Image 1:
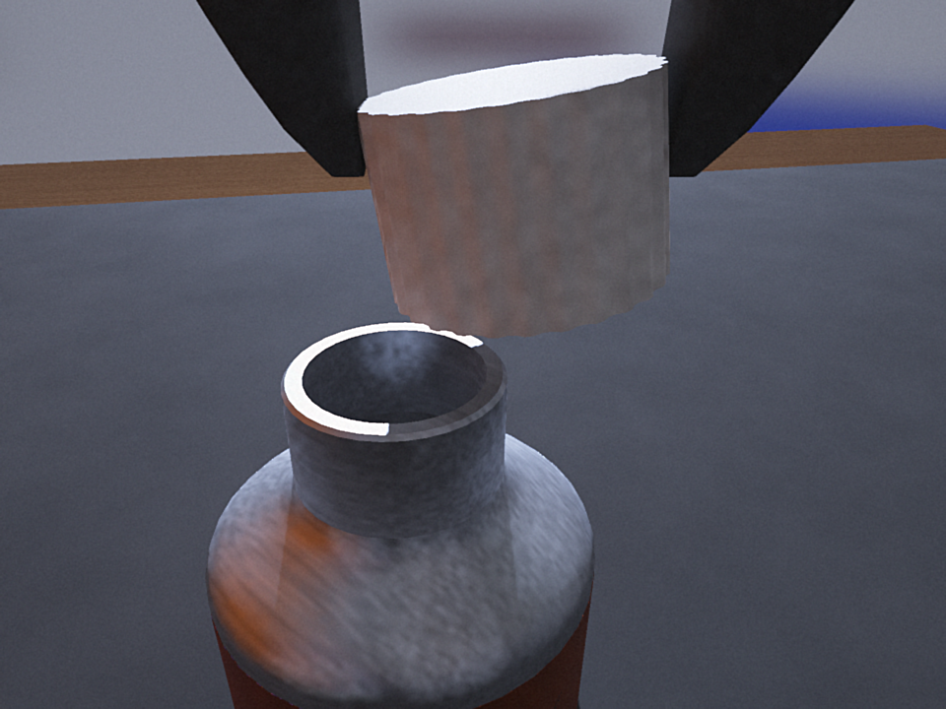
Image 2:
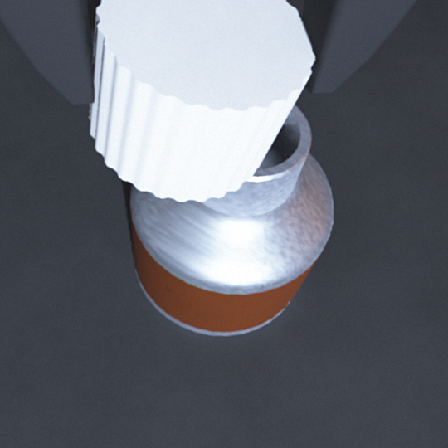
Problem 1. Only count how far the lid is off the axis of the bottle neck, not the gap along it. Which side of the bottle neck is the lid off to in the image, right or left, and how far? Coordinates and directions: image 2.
Left, 16 mm
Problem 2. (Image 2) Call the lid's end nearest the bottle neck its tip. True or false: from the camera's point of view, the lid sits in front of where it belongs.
True
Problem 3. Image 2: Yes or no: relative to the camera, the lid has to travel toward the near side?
No
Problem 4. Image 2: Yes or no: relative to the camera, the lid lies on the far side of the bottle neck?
No
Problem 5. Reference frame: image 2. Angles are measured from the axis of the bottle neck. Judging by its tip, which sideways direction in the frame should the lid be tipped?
Right
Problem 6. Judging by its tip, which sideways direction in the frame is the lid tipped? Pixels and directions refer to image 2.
Left
